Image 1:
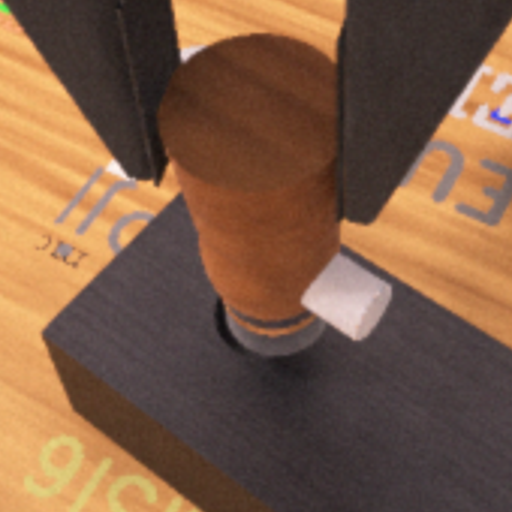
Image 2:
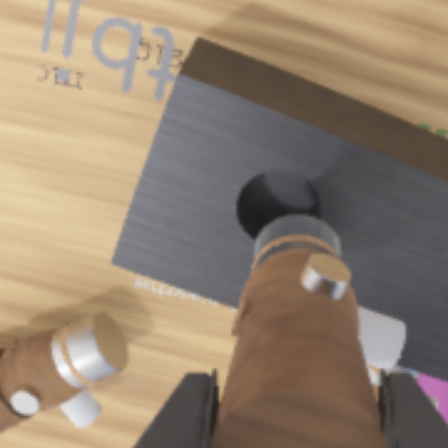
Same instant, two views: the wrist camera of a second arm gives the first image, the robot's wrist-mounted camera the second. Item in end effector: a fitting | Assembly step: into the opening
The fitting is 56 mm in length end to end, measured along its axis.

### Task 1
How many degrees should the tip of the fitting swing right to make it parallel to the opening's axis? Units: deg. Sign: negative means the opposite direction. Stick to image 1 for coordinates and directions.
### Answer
-1
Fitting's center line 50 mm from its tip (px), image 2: (298, 428)
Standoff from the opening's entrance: 10.1 mm
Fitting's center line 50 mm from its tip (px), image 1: (258, 135)
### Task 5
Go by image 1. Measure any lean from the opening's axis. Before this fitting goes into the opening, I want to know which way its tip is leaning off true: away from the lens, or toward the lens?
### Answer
Away from the lens
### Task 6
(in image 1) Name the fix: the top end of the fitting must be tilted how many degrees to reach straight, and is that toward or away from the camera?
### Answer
2 degrees away from the camera
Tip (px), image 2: (297, 250)
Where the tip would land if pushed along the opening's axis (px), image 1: (280, 338)
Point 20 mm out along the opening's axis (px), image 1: (258, 251)
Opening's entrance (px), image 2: (278, 209)
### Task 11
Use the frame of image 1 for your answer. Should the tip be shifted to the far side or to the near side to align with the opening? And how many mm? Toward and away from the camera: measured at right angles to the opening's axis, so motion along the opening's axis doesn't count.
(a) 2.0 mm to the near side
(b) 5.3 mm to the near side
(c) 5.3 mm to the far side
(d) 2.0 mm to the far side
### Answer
c
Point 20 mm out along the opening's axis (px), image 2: (276, 256)
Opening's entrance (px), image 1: (265, 312)
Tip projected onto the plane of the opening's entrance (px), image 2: (297, 227)
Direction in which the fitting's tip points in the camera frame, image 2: [0.00, -0.54, 0.84]
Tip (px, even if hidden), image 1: (277, 309)
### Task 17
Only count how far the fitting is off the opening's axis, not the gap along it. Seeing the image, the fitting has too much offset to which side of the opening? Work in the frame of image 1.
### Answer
The right
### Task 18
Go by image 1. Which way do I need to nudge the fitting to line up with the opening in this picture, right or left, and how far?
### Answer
Left, 2.2 mm
